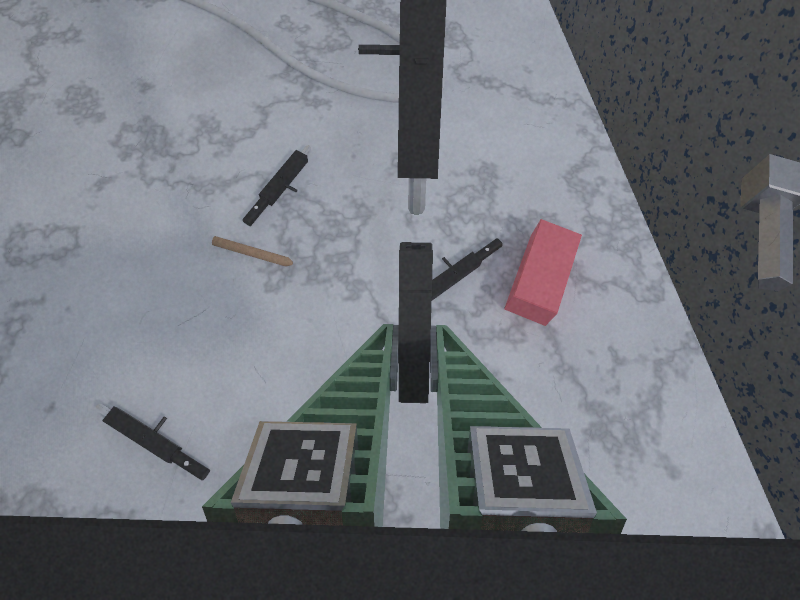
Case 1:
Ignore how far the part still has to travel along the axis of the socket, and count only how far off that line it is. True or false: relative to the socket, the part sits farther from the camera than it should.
False
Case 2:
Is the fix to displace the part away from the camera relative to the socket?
Yes
